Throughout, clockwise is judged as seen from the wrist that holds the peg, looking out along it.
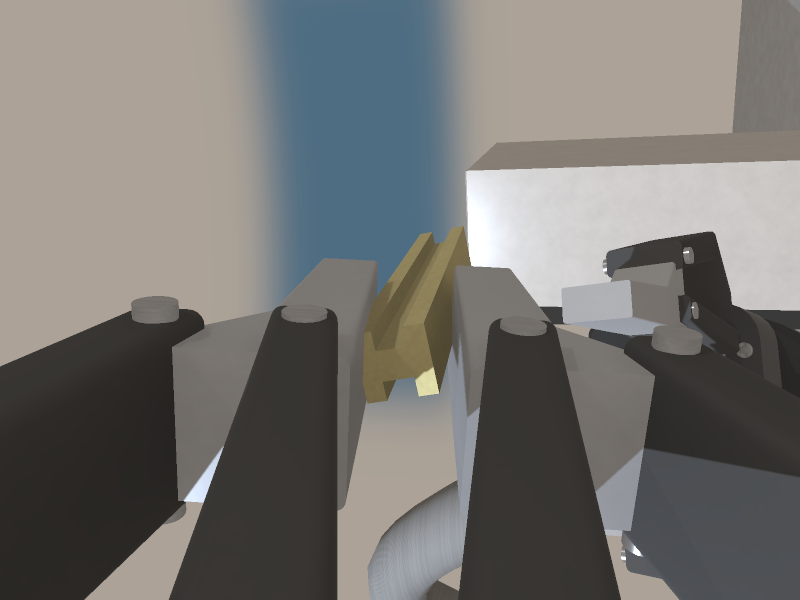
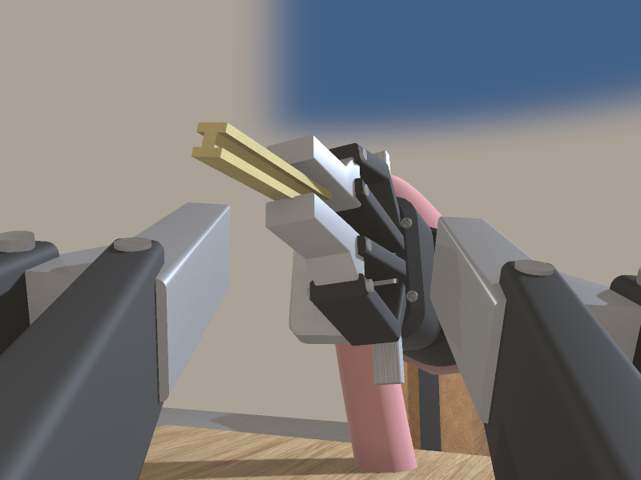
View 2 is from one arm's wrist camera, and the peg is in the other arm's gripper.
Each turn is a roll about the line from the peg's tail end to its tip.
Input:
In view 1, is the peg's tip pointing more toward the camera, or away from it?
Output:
away
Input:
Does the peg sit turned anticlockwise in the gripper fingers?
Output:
yes
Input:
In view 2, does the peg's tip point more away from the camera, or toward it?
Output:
toward
